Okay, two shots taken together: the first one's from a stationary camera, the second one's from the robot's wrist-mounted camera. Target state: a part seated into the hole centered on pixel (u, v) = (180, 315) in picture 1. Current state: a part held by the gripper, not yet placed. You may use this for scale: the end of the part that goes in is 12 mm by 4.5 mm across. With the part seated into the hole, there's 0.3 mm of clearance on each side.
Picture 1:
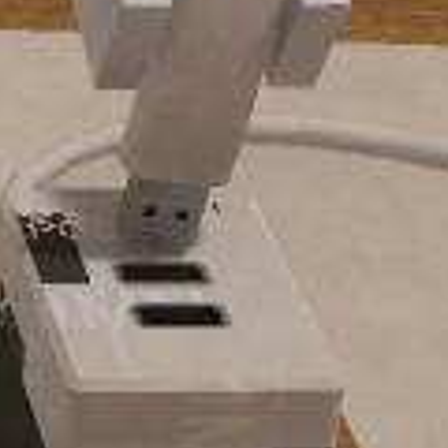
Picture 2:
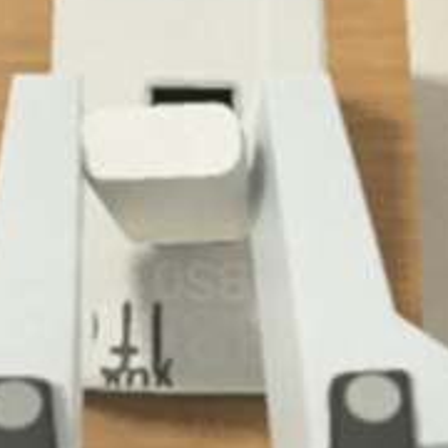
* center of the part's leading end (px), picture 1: (153, 237)
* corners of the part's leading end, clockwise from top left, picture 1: (113, 226), (185, 234), (193, 249), (119, 241)
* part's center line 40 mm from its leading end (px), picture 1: (221, 9)
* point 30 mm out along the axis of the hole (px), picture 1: (204, 139)
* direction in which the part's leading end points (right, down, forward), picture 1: [-0.19, 0.87, 0.46]
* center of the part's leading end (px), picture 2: (193, 230)
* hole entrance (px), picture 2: (192, 102)
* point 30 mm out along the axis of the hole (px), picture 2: (209, 35)
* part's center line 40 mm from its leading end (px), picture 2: (167, 163)
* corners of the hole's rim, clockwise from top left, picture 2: (150, 85), (234, 87), (234, 120), (149, 118)
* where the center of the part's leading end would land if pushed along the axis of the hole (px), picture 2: (192, 233)
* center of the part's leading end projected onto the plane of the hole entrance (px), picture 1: (151, 251)
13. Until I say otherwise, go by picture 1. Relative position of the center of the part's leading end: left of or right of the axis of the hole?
left
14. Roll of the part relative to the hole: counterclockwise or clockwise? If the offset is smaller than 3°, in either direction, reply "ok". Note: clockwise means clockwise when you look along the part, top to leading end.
ok
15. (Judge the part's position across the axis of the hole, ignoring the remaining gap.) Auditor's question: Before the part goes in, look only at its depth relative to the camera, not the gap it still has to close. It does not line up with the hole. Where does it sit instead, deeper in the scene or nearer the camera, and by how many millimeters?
Deeper in the scene, 18.9 mm
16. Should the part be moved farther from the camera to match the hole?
No
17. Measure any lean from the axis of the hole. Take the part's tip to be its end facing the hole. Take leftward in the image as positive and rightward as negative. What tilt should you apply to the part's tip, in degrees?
-8°
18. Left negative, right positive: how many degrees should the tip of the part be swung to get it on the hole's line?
8°
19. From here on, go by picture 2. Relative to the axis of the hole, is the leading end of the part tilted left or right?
right
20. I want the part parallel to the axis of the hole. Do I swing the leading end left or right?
left
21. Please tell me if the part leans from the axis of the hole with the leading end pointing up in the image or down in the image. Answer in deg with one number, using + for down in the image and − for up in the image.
1
